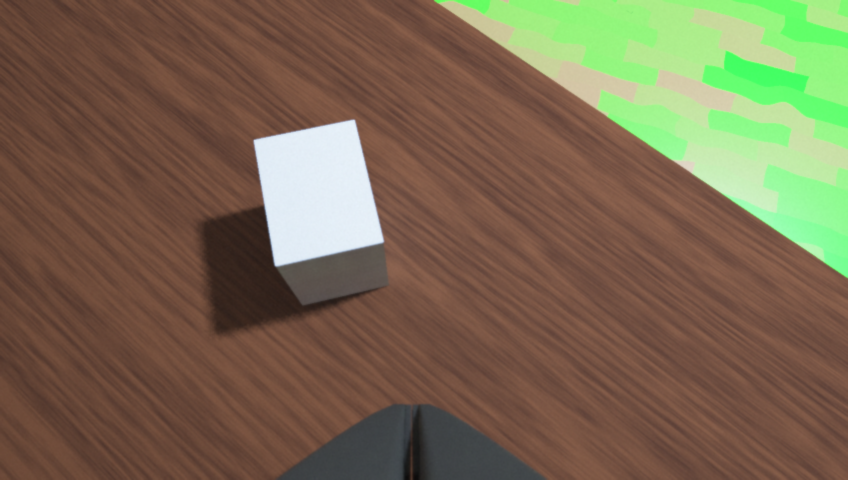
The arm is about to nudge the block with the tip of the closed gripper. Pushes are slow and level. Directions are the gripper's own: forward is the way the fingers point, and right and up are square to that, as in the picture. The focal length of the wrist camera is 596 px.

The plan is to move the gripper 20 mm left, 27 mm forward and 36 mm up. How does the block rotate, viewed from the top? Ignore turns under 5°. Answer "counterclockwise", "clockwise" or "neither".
neither

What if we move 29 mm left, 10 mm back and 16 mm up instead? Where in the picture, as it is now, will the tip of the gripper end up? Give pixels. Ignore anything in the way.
(289, 376)
